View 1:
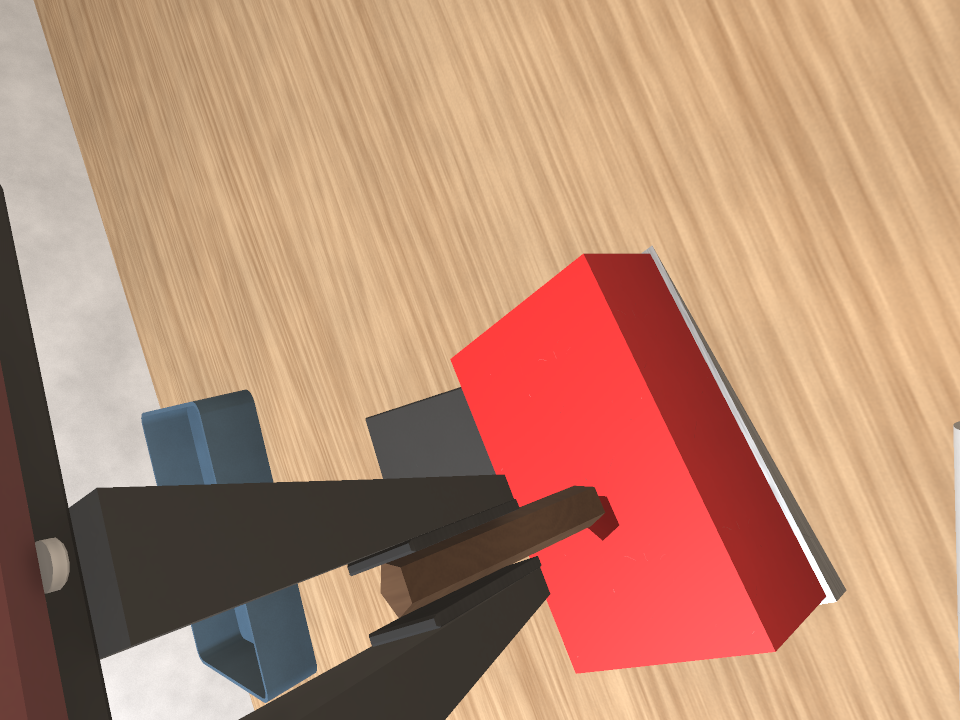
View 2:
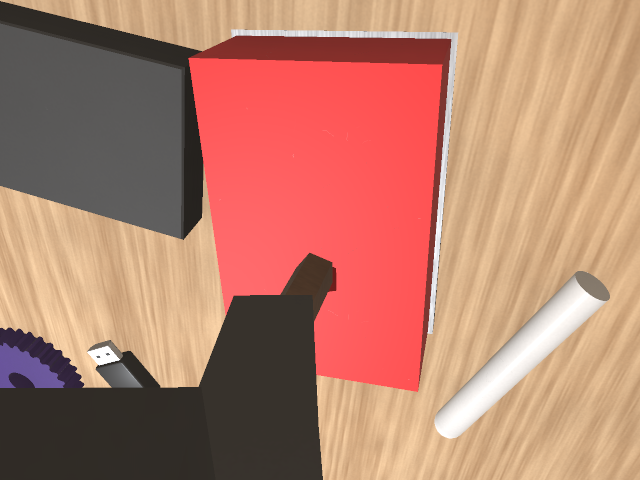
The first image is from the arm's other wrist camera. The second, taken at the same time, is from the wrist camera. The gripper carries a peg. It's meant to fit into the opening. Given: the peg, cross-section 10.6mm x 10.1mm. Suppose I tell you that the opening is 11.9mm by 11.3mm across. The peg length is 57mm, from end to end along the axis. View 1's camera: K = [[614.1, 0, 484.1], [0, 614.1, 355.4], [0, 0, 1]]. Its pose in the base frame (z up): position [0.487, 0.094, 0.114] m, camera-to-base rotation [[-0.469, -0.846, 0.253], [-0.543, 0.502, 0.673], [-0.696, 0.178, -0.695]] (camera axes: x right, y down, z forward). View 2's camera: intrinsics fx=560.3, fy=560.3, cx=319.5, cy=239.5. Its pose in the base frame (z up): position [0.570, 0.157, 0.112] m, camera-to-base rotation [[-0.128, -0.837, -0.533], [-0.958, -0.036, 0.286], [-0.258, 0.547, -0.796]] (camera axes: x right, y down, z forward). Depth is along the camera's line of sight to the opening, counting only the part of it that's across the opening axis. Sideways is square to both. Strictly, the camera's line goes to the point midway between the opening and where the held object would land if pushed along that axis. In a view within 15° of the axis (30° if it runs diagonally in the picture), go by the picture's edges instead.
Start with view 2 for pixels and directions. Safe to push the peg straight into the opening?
Not yet. Shift the peg 1 mm right and 3 mm away from the camera. Then slide it straight in.
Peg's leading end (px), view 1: [586, 504]
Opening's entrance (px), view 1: [598, 515]
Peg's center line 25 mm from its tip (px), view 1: [516, 535]
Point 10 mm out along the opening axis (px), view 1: [573, 528]
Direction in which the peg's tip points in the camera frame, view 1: [0.73, -0.11, 0.67]
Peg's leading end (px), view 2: [316, 270]
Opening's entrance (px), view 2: [318, 277]
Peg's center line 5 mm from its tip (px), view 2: [310, 280]
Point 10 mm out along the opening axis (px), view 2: [308, 298]
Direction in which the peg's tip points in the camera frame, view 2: [0.27, -0.48, 0.84]
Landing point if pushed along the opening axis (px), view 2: [318, 265]
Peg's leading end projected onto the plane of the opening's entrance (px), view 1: [592, 501]

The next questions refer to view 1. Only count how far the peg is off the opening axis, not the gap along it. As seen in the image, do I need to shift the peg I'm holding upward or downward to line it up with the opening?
downward

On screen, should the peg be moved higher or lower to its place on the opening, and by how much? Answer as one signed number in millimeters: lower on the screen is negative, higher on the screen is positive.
-4 mm
